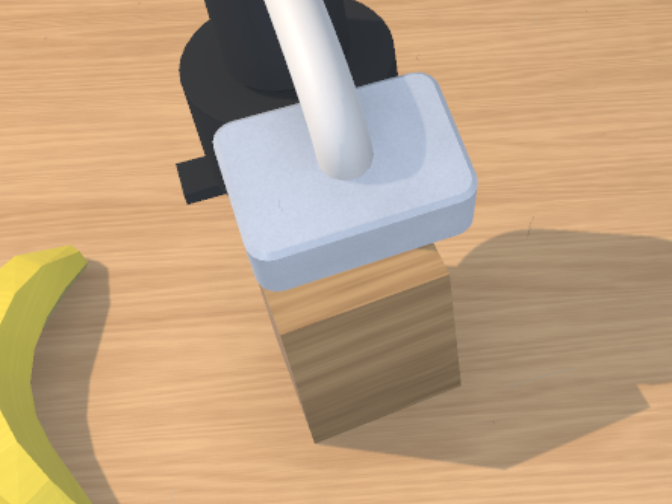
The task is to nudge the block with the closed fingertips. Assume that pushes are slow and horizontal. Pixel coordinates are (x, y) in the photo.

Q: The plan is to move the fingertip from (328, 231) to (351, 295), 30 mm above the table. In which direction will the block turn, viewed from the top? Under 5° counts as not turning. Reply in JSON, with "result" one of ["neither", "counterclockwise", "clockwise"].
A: {"result": "neither"}
